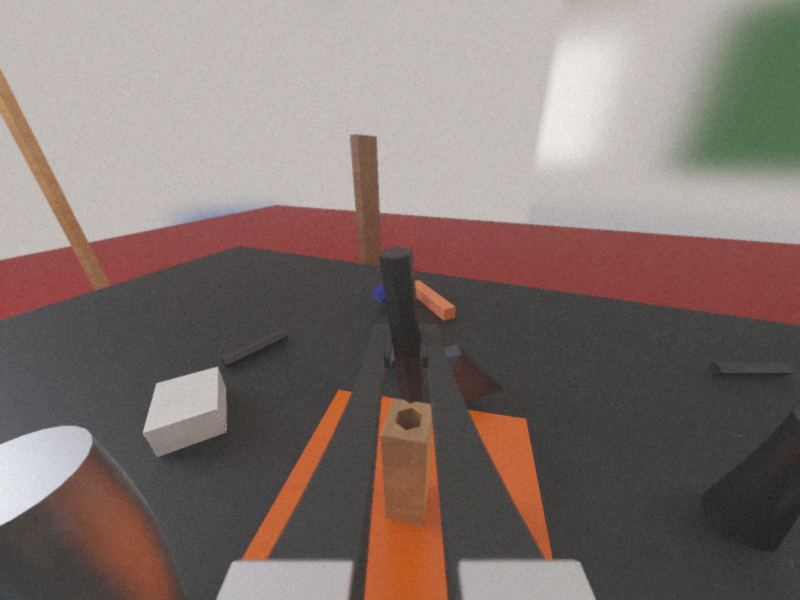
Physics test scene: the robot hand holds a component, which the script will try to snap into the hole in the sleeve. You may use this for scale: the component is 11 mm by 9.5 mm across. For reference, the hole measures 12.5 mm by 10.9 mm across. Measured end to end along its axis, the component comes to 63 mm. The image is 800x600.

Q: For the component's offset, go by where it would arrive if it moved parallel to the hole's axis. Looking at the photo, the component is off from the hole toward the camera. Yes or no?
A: No

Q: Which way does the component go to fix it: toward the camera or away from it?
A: Toward the camera, 2.0 mm.

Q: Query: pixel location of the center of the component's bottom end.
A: (412, 393)

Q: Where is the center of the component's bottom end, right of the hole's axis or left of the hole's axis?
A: Right

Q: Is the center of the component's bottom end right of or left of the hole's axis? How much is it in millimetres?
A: Right, 1.5 mm

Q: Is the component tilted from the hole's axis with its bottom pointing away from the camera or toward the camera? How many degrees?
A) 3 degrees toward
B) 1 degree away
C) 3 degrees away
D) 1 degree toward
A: C

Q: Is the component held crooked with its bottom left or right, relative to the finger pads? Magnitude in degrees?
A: Right, 5 degrees

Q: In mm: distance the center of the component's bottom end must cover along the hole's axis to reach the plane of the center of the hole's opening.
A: 12.7 mm

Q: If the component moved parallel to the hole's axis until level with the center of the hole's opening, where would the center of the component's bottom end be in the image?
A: (412, 414)

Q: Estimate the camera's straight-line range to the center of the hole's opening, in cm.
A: 13.8 cm

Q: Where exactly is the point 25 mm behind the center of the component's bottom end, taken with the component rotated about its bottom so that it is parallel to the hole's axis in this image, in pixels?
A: (413, 344)

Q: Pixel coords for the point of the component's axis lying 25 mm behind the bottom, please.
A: (407, 346)

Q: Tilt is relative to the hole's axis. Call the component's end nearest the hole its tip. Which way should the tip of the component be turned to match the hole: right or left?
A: Left

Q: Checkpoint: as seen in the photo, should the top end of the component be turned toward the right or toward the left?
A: right

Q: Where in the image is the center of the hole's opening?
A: (408, 418)

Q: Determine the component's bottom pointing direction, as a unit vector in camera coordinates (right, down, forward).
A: [0.10, 0.85, 0.51]
